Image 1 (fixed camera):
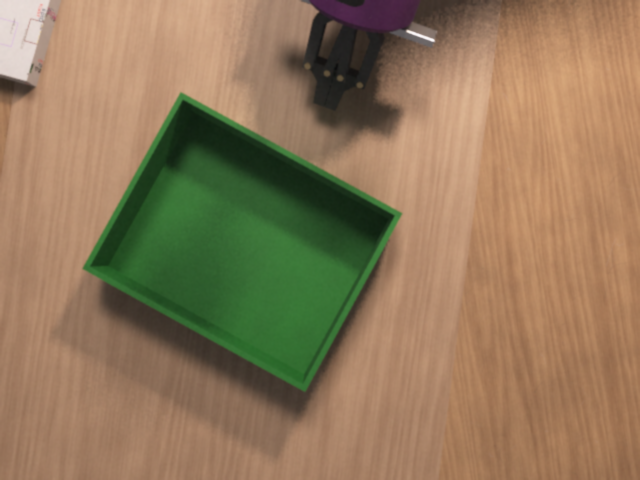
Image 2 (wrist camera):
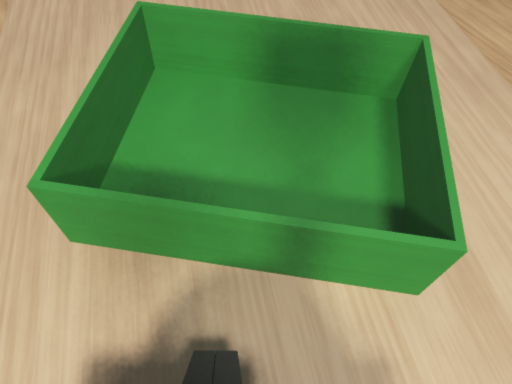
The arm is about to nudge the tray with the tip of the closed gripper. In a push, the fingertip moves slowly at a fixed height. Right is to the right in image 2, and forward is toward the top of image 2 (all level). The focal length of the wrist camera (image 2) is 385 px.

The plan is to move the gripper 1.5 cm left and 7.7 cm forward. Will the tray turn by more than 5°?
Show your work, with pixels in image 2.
The push goes from (215, 363) to (194, 203).
In image 2, it goes mostly up.
The center of mass is at (261, 141).
The push's line passes left of the center of mass.
Pushing up, left of the center of mass, turns it clockwise.
Answer: Yes.
